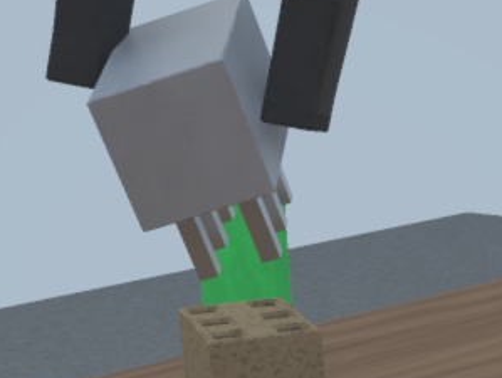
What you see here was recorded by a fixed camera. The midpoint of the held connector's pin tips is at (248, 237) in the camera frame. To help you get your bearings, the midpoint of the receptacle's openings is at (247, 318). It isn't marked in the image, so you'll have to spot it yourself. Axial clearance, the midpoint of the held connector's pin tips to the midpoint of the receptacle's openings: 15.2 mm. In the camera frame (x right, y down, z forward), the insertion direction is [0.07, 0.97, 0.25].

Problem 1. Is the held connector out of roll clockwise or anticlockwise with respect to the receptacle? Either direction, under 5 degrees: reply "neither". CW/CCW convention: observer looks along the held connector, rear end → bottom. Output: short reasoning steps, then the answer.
Across its bottom, its midline runs from (209, 248) to (286, 225)
Matched to the receptacle, that would run from (210, 254) to (285, 220)
So it's rolled about 21° clockwise
So: Clockwise
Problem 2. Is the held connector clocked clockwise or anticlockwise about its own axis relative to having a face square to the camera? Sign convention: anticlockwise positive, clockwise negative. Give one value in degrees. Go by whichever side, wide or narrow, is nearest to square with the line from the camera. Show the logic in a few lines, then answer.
Across its bottom, its midline runs from (209, 248) to (286, 225)
Square to the camera, that would run from (209, 252) to (286, 221)
So it's rolled about 15° clockwise
So: -15
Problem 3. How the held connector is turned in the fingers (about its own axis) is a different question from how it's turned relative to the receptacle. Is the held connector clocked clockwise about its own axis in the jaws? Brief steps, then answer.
Across its bottom, its midline runs from (209, 248) to (286, 225)
Square in the fingers, that would run from (211, 244) to (284, 230)
So it's rolled about 14° anticlockwise
So: No
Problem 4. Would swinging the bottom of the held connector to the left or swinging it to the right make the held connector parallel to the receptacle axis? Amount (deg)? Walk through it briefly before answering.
Bottom at (248, 237)
30 mm back along its center line: (189, 93)
If it were straight, that would be at (236, 75)
The difference has a component of 47.7 px to the left
At about 5.5 px/mm, that's 47.7 / 5.5 = 8.7 mm
Its rear end leans asin(8.7 / 30) = 17° that way, so its bottom points to the right
So: 17 degrees left
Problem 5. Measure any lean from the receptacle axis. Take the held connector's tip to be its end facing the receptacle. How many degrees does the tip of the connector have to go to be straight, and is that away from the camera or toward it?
14°, toward the camera
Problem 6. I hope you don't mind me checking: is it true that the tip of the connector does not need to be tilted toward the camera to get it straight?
No
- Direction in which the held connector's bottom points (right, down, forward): [0.34, 0.82, 0.45]
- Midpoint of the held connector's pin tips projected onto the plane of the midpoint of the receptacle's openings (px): (253, 316)
